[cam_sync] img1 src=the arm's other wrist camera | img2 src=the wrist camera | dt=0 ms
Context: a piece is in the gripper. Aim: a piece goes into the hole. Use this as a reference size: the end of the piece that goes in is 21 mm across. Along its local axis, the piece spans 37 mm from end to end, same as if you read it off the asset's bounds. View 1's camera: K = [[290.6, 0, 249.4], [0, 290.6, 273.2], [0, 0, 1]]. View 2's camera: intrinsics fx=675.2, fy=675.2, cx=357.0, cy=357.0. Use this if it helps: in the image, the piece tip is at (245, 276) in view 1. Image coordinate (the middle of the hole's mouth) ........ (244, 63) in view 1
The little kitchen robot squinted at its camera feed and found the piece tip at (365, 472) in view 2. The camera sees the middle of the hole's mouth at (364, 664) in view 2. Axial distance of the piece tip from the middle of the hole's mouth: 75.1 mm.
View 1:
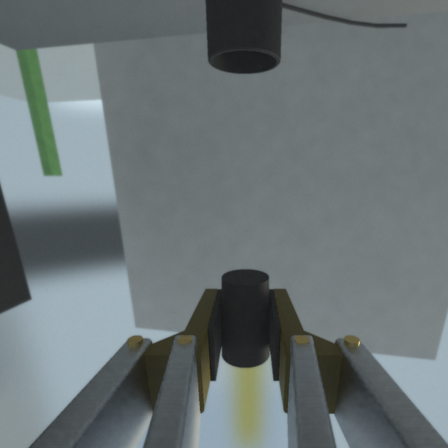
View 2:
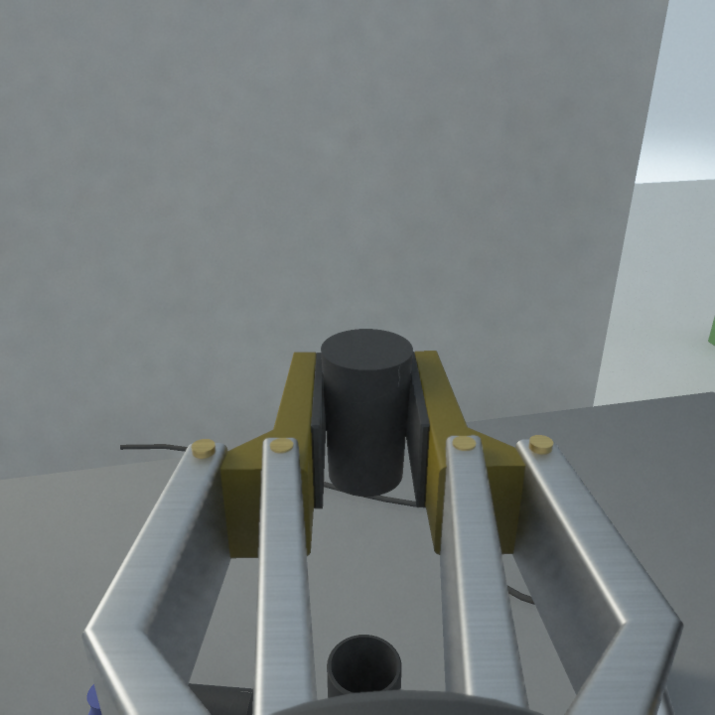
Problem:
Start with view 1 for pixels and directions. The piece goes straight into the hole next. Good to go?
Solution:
Yes. It's lined up and straight, so push it straight in.

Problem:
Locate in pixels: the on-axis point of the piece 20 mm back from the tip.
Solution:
(245, 319)

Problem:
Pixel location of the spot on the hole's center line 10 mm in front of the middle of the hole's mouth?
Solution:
(244, 97)

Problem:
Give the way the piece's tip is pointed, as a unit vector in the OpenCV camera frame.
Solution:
[0.00, -0.94, -0.33]

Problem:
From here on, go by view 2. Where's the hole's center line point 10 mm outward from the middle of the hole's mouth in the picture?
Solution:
(364, 642)

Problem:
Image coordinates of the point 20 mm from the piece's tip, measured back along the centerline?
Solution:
(366, 408)

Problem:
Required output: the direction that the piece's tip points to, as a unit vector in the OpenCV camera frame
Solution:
[0.00, 0.89, 0.46]

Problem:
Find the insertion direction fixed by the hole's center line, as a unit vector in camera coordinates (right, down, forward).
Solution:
[0.00, 0.89, 0.46]

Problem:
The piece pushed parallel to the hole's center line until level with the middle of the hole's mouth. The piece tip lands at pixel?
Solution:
(364, 664)

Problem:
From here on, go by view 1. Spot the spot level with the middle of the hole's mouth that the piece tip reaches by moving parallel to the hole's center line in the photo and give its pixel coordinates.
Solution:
(244, 63)

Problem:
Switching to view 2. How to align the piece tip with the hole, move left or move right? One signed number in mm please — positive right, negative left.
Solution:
0.0
